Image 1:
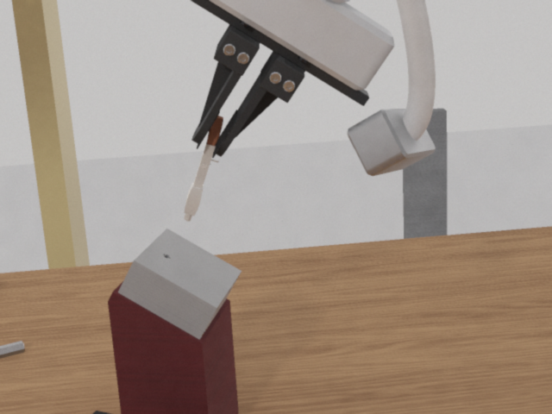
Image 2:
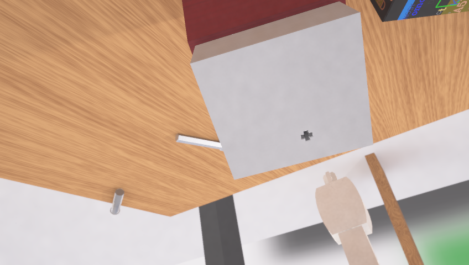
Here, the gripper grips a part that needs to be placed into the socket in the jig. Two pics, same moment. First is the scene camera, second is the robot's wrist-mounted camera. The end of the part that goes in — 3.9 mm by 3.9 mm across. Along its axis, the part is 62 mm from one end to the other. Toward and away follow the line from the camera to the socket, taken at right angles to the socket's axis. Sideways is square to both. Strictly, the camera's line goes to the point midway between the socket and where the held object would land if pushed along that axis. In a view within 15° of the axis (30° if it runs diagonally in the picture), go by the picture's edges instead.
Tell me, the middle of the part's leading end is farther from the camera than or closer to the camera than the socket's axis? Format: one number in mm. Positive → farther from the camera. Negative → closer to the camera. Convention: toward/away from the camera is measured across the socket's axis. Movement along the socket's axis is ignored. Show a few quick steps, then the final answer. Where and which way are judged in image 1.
Image 1: tip at (187, 220), socket at (167, 256)
Image 2: tip at (328, 174), socket at (306, 135)
Let g be the gap along the axis, d the offset away from image 1's camera, and s the offset to the right in image 1
s ≈ 0.8 mm
In image 1 it looks 22.6 mm out along the axis: 0.9 g + 0.44 d = 22.6
In image 2 it looks 1.5 mm across the axis (right is positive): -1.0 d + 0.02 s = 1.5
Solving: g = 25.8 mm, d = -1.5 mm
Answer: -1.5
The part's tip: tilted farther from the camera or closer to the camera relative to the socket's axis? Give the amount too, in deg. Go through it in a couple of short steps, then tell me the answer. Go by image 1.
If it were straight, the part would be seen about 67° from end-on
It's seen about 68° from end-on
Its rear end leans 68 - 67 = 1° farther from the camera, so its tip points closer to the camera
Answer: Closer, 1°
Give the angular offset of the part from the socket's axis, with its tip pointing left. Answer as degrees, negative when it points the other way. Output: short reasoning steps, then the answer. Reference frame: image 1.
Tip at (187, 220)
50 mm back along its center line: (212, 137)
If it were straight, that would be at (226, 144)
The difference has a component of 14.9 px left
At about 1.87 px/mm, that's 14.9 / 1.87 = 8.0 mm
Its rear end leans asin(8.0 / 50) = 9° that way, so its tip points right
Answer: -9
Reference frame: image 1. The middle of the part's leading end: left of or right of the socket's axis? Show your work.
Tip at (187, 220), socket at (167, 256)
Gap along the axis ≈ 25.9 mm
Pushed straight in, it lands at (167, 257)
Its miss has a component of 1.5 px right
Scale that way ≈ 1.77 px/mm
Offset = 1.5 / 1.77 = 0.8 mm
Answer: Right
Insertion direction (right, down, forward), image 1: [-0.46, 0.82, 0.34]
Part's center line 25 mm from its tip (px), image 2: (357, 245)
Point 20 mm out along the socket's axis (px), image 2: (319, 166)
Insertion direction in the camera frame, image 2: [-0.02, -0.50, 0.86]
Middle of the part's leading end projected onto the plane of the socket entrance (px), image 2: (309, 132)
